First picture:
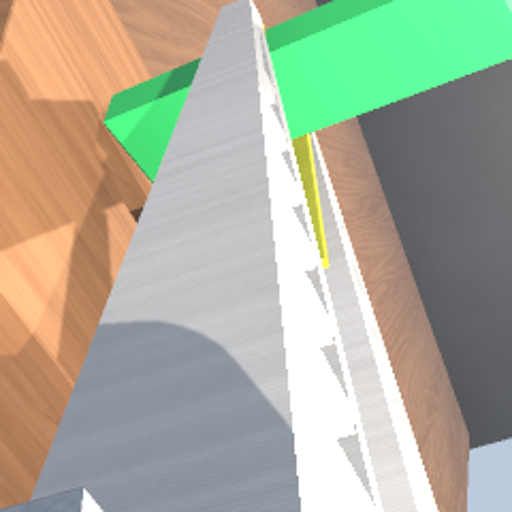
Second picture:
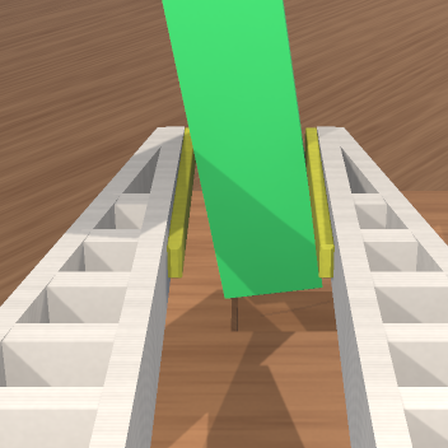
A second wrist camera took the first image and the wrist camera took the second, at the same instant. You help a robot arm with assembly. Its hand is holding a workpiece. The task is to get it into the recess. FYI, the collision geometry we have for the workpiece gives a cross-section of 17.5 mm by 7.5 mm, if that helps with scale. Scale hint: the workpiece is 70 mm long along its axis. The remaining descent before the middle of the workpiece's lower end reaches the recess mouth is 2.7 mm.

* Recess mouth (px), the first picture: (128, 180)
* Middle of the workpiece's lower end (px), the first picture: (131, 144)
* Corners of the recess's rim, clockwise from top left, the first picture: (102, 113), (156, 202), (154, 246), (97, 156)
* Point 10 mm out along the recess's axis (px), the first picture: (179, 162)
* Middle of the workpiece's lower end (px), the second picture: (273, 282)
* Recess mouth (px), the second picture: (300, 306)
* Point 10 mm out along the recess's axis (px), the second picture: (301, 258)
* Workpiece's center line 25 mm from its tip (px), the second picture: (254, 171)
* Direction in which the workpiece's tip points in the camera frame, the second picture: [0.14, 0.86, 0.50]
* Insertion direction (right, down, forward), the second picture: [0.00, 0.94, 0.35]
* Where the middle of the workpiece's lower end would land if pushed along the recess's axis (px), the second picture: (273, 294)
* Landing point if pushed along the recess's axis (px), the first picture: (118, 148)
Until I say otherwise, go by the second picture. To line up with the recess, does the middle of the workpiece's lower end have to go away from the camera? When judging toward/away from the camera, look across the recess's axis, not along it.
No
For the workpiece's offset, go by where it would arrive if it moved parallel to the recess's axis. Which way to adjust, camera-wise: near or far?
Near.
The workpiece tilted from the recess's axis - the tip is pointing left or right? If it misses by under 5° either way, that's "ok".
Right
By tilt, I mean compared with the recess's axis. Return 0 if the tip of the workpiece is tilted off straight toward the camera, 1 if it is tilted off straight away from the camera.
1
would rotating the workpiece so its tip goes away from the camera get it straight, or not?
no
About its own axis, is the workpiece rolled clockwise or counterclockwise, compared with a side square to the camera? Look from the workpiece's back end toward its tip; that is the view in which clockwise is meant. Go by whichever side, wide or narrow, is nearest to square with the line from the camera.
Clockwise
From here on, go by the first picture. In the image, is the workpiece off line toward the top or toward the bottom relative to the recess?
Toward the top
